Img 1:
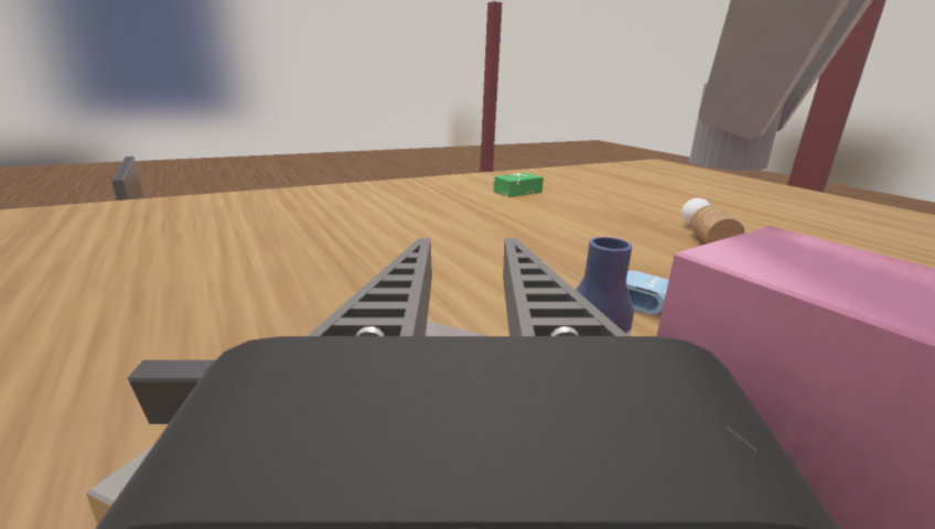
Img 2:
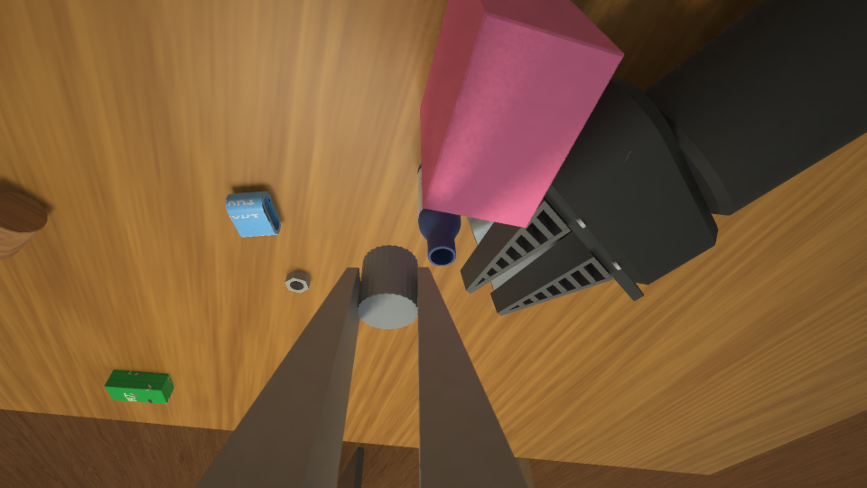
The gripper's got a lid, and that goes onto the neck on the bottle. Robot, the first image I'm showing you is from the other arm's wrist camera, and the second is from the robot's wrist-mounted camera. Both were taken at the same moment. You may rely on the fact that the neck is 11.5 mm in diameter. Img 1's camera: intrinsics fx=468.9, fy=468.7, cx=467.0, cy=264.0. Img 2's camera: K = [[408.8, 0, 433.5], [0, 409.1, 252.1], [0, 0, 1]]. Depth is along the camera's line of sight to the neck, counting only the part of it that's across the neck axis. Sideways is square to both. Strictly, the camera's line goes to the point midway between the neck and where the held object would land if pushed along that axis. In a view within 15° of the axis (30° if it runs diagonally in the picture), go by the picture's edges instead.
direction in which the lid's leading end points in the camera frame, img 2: [-0.03, -0.72, 0.70]
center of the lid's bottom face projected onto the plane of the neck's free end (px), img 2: [392, 220]
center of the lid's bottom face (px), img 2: [390, 264]
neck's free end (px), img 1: [610, 243]
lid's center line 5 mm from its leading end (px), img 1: [731, 144]

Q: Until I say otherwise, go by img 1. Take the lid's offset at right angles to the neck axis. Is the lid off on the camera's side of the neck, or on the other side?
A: the other side

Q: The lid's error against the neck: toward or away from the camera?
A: Away
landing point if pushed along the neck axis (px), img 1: [707, 245]
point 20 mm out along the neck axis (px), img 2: [444, 295]
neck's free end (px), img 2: [442, 256]

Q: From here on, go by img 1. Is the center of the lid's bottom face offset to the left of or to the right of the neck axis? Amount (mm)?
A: right, 24.3 mm

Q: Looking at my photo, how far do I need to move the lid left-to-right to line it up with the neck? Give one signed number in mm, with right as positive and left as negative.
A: -24.3 mm

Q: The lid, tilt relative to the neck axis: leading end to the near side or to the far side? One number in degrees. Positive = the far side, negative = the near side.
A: 0
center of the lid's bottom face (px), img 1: [726, 164]
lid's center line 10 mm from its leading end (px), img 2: [389, 288]

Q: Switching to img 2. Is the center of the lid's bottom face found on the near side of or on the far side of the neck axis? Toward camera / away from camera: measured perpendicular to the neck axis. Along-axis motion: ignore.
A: near side

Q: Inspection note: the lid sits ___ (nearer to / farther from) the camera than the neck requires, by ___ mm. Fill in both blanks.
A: Nearer to, 19.5 mm
